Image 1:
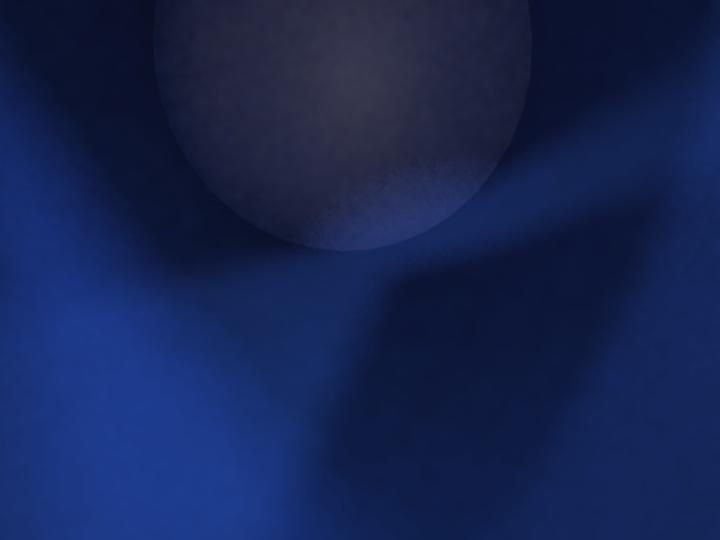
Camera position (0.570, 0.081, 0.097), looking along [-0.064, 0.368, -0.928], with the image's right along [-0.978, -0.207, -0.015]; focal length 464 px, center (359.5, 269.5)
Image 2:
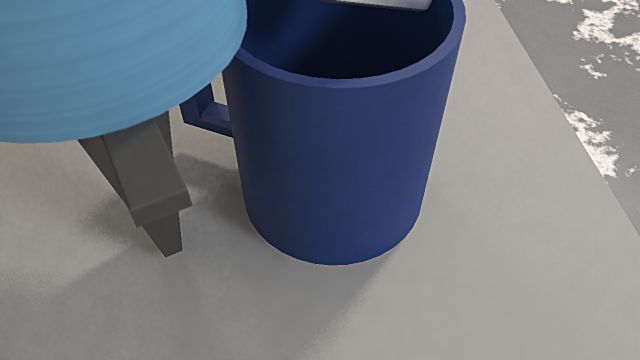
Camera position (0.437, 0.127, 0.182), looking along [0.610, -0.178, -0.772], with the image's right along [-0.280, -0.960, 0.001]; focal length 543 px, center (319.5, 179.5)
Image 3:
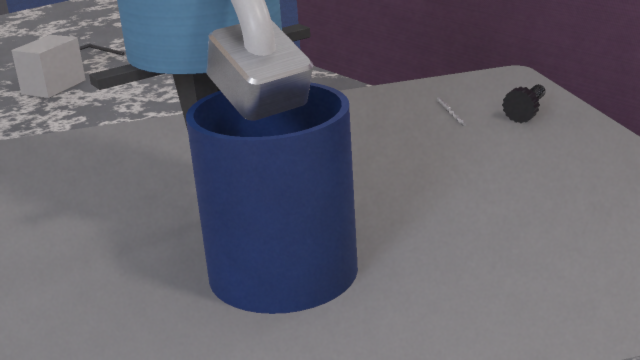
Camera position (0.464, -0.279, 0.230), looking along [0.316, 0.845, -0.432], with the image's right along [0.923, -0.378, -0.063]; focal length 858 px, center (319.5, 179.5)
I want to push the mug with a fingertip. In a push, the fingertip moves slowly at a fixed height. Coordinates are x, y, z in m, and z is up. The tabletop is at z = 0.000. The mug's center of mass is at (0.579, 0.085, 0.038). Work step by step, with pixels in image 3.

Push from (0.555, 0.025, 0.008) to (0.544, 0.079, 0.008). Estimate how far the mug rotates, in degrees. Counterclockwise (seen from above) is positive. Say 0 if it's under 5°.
Center of mass: (281, 198)
Path: (282, 326) to (224, 275)
Looking along the push, its line passes 0.036 m left of the center of mass.
Pushing on the left turns it clockwise.
Answer: -40
